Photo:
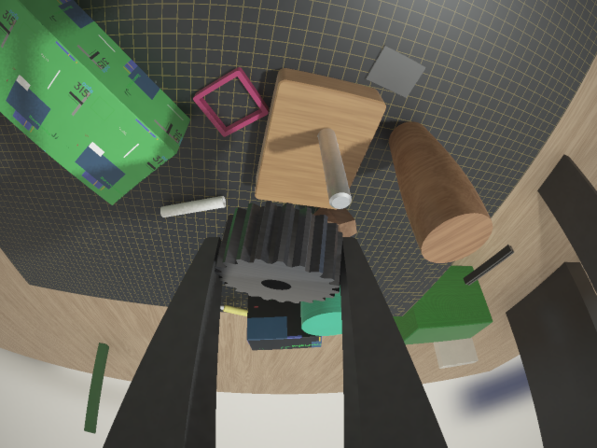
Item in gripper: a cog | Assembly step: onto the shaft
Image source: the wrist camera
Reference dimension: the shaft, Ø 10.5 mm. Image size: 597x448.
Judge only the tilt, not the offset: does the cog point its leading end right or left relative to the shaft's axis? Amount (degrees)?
right, 11°
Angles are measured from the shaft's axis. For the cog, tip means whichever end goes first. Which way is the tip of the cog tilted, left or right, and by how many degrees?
Right, 11 degrees
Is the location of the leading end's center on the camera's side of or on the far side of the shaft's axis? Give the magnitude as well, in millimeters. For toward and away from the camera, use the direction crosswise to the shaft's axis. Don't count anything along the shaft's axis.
camera's side, 10.5 mm
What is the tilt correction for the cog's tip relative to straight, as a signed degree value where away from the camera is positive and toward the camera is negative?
+11°
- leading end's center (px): (283, 234)
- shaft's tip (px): (340, 202)
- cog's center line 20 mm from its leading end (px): (276, 283)
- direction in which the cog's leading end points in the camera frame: [0.12, -0.86, 0.49]
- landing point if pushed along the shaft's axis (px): (282, 192)
